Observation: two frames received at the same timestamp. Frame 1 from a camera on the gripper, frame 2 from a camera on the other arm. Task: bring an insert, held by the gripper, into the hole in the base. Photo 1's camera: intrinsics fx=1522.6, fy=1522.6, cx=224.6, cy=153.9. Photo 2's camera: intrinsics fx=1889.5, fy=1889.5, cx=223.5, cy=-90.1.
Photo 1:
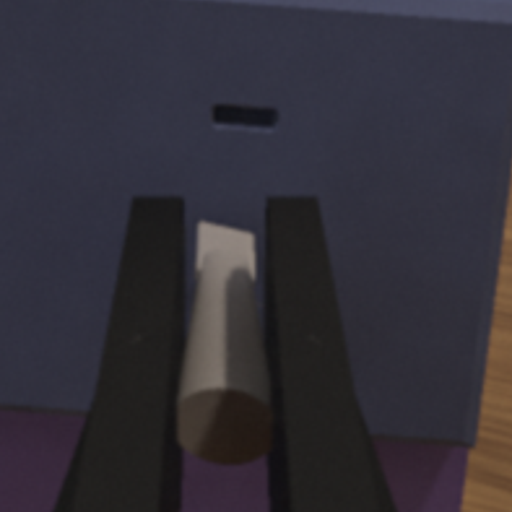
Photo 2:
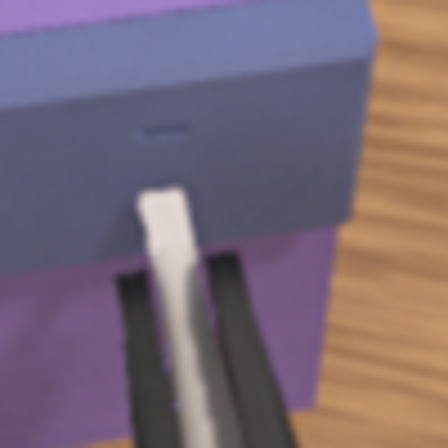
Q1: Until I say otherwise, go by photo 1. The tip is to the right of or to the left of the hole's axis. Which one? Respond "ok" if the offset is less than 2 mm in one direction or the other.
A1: ok

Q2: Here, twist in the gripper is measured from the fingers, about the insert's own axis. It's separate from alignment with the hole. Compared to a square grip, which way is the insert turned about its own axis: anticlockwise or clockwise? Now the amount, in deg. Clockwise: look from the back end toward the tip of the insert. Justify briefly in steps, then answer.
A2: Across its tip, its midline runs from (198, 226) to (252, 239)
Square in the fingers, that would run from (197, 233) to (253, 233)
So it's rolled about 15° clockwise
Answer: 15 degrees clockwise

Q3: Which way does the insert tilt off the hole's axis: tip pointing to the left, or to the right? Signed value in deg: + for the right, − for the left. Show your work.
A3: Tip at (225, 233)
30 mm back along its center line: (225, 380)
If it were straight, that would be at (211, 360)
The difference has a component of 16.1 px to the right
At about 12.26 px/mm, that's 16.1 / 12.26 = 1.3 mm
Its back end leans asin(1.3 / 30) = 2° that way, so its tip points to the left
Answer: -2

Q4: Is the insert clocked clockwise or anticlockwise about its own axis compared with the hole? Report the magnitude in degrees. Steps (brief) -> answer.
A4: Across its tip, its midline runs from (198, 226) to (252, 239)
Matched to the hole, that would run from (197, 231) to (252, 234)
So it's rolled about 11° clockwise
Answer: 11 degrees clockwise

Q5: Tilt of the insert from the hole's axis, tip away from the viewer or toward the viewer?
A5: toward

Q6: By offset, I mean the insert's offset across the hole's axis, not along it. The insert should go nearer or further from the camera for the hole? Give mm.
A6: Nearer, 11.4 mm.

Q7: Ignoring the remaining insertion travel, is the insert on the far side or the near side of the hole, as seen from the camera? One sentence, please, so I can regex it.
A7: It is on the far side.
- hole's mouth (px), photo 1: (244, 117)
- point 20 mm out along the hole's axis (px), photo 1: (238, 180)
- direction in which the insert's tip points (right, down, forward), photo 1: [0.00, -0.36, 0.93]
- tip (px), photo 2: (160, 194)
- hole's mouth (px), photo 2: (164, 132)
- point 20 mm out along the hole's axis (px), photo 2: (188, 274)
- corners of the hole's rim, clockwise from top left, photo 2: (139, 132), (188, 125), (188, 133), (139, 140)
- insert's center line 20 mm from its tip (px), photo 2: (190, 336)
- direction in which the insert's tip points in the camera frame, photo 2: [-0.21, -0.82, 0.53]
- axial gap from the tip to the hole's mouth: 2.5 mm
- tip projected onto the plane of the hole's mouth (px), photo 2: (157, 177)
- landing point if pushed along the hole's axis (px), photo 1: (226, 224)

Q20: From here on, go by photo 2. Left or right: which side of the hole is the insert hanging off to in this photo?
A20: left

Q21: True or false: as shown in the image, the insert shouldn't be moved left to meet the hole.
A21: True
